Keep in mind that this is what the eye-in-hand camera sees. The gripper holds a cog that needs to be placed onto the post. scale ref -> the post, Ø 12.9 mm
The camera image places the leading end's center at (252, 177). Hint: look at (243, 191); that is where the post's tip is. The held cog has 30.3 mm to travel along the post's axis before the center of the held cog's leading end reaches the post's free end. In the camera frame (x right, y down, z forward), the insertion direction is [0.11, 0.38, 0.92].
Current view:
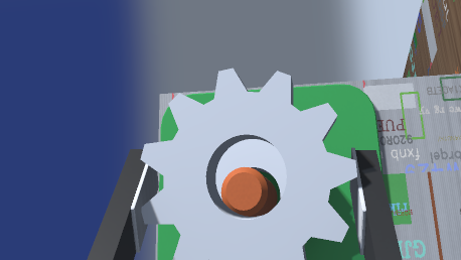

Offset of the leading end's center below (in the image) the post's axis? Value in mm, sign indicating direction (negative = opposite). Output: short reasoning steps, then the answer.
Leading end at (252, 177), post at (243, 191)
Gap along the axis ≈ 30.3 mm
Pushed straight on, it lands at (266, 187)
Its miss has a component of 3.7 px up in the image
Scale that way ≈ 3.89 px/mm
Offset = 3.7 / 3.89 = 1.0 mm
So: -1.0

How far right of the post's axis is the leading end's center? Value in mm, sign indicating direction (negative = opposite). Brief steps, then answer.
Leading end at (252, 177), post at (243, 191)
Gap along the axis ≈ 30.3 mm
Pushed straight on, it lands at (266, 187)
Its miss has a component of 22.8 px right
Scale that way ≈ 3.66 px/mm
Offset = 22.8 / 3.66 = 6.2 mm
So: 6.2

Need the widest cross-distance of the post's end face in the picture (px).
38 px

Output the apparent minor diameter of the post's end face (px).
35 px

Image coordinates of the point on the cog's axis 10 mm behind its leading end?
(247, 176)

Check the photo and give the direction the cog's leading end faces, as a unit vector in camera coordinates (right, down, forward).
[0.09, 0.32, 0.95]

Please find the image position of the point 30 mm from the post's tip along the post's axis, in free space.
(225, 181)

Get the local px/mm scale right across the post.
3.7

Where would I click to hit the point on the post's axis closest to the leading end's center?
(224, 181)

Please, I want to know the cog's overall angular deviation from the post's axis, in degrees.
4°
